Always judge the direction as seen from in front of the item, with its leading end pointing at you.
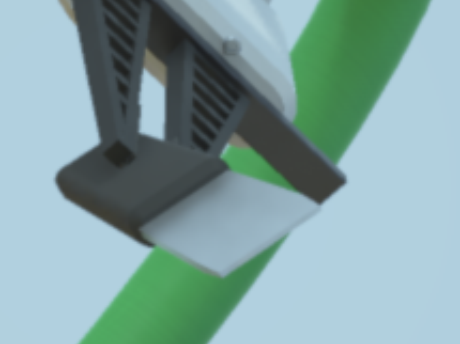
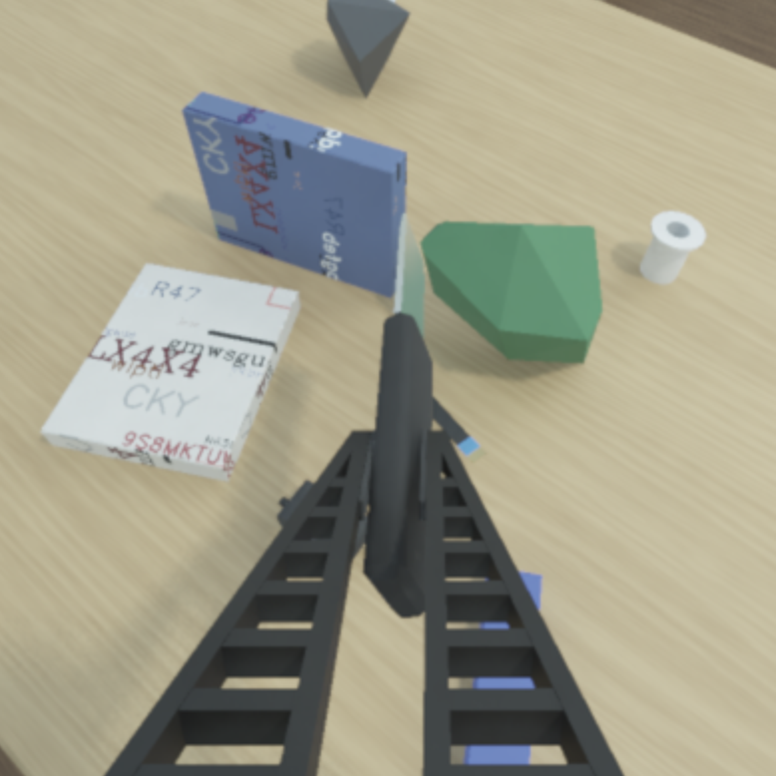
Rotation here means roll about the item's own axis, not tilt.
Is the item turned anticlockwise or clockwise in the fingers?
Clockwise
